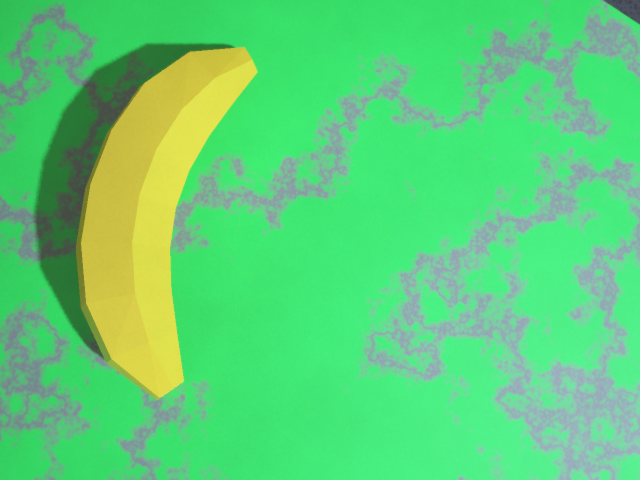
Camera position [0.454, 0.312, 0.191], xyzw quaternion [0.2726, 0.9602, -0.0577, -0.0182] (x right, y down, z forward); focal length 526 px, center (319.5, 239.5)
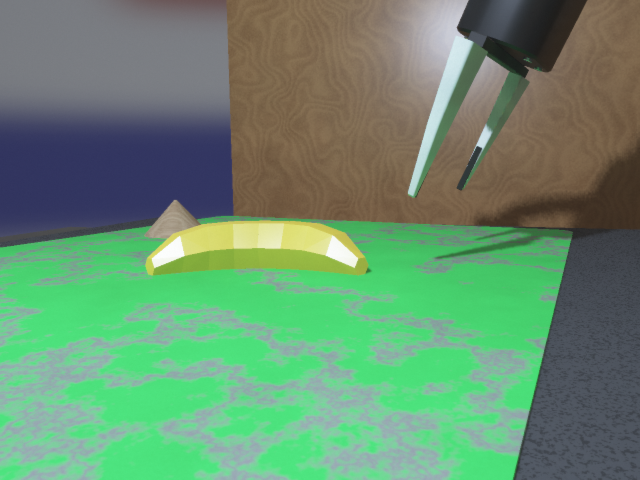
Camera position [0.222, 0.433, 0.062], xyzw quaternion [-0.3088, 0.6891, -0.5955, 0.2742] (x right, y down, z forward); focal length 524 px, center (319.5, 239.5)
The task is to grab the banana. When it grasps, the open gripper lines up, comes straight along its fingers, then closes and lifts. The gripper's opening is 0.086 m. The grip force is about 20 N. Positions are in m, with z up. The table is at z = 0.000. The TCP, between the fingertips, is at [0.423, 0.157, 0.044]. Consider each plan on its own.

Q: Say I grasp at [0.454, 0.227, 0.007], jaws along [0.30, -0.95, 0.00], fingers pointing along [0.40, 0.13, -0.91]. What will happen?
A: It's held firmly, and lifts cleanly.

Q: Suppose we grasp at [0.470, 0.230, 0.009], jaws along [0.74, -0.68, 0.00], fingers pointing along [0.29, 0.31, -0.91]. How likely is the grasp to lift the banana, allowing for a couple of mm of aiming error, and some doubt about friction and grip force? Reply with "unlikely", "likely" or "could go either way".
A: likely

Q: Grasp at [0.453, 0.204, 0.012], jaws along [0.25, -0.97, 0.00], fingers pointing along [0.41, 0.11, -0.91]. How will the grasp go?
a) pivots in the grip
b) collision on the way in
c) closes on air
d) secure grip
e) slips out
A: e

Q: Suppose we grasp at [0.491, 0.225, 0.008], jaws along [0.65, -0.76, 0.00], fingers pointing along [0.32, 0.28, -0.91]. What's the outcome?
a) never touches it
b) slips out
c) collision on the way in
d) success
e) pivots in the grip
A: d

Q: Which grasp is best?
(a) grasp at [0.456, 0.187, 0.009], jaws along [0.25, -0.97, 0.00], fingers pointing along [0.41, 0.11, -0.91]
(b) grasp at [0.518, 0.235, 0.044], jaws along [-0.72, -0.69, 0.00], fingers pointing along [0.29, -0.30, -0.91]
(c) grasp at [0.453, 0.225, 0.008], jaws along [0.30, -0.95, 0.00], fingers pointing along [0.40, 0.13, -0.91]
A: (c)

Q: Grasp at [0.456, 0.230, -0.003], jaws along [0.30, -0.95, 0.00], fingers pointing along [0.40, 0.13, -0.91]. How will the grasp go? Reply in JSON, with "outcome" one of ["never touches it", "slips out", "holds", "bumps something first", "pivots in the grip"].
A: {"outcome": "bumps something first"}

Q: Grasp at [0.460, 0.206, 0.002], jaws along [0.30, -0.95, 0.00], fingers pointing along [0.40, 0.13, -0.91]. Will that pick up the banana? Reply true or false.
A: true

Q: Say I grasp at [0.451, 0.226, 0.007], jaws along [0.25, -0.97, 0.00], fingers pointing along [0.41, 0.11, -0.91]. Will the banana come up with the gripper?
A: Yes

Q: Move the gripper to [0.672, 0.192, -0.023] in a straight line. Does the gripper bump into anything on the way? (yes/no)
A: yes

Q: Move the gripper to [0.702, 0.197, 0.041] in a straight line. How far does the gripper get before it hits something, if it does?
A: All the way

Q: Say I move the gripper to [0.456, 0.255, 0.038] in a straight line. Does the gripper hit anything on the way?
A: No.
